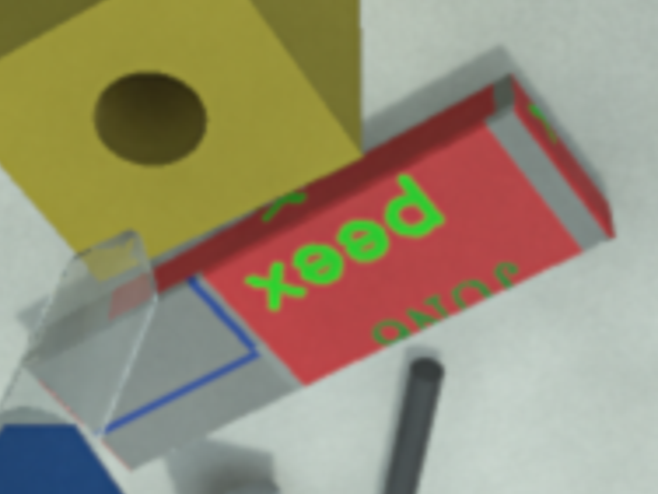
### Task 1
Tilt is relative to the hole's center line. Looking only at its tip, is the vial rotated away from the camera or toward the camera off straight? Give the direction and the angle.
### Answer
Away from the camera, 3°
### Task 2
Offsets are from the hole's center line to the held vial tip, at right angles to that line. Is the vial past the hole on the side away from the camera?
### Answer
No
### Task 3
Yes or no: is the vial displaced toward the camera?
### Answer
Yes
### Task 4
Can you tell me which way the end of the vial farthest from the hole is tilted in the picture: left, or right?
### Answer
Left
